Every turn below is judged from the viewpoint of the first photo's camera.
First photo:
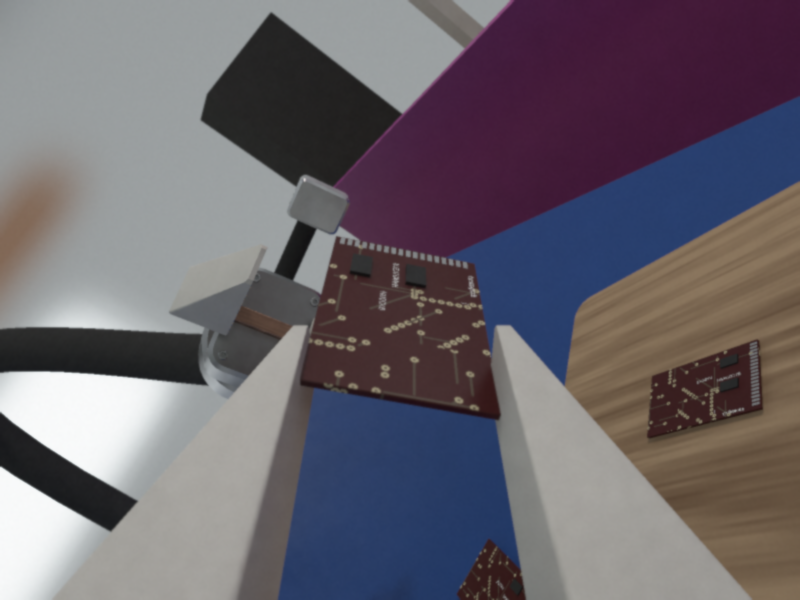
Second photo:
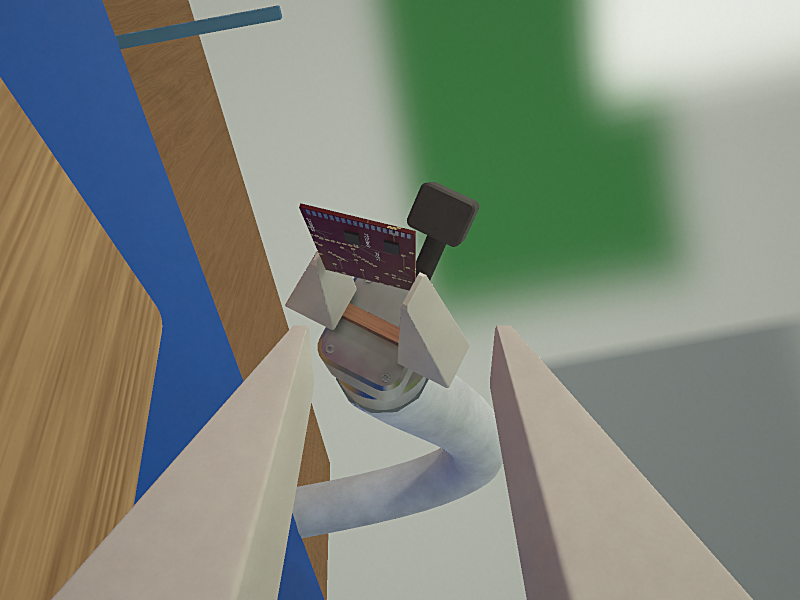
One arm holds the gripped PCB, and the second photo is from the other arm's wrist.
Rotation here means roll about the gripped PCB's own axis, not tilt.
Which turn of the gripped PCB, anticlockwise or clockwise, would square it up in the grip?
anticlockwise

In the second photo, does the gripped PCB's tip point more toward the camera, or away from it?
toward
